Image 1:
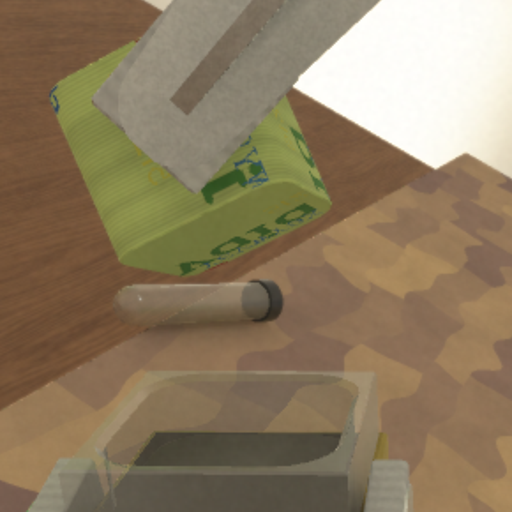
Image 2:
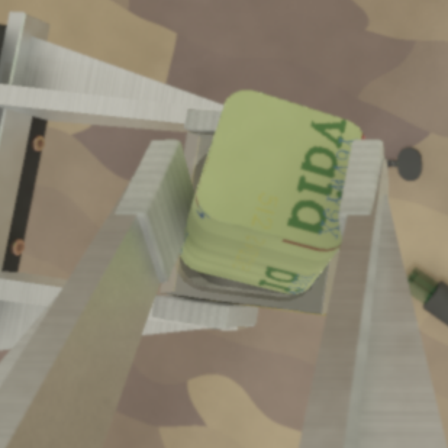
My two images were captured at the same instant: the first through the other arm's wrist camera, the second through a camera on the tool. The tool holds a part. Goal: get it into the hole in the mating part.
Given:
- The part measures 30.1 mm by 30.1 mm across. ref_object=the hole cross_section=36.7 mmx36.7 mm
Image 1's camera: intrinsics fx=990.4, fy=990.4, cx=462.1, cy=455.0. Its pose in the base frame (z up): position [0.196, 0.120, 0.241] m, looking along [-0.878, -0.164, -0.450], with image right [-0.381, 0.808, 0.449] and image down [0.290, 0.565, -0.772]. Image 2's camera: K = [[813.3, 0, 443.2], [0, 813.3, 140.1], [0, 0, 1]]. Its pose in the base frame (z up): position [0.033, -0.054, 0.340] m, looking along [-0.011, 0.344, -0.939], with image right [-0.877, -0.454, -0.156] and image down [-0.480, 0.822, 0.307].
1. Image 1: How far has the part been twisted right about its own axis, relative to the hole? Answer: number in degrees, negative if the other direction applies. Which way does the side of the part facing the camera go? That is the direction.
-4
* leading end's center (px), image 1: [232, 233]
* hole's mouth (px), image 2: [253, 220]
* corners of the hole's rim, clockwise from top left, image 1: [158, 375], [358, 376], [329, 464], [85, 462]
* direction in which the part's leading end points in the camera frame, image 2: [-0.38, 0.47, 0.80]

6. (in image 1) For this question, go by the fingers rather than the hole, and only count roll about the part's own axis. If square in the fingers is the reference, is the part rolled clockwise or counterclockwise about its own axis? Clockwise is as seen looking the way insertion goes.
clockwise

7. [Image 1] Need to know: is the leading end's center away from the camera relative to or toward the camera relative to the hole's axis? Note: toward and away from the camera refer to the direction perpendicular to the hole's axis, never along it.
away

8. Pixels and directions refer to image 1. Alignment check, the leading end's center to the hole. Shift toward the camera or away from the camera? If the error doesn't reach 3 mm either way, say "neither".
toward

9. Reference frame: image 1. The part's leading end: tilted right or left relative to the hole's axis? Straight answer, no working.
right
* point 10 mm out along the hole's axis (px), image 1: [229, 358]
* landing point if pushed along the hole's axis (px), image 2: [287, 226]
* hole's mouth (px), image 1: [235, 415]
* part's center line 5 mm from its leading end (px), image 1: [220, 204]
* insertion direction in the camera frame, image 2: [0.04, 0.15, 0.99]
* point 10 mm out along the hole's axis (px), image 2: [242, 218]
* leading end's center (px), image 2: [259, 220]
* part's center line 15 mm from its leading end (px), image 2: [273, 192]
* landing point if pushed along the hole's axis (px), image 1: [248, 394]

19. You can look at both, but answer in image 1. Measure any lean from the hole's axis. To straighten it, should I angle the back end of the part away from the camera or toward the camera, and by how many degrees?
Toward the camera, 28 degrees

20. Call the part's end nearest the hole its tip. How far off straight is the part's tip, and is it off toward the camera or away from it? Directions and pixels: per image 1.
28°, toward the camera

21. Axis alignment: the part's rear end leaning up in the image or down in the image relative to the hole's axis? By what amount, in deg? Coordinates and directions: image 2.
21 degrees up

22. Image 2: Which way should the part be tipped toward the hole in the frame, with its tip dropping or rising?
rising
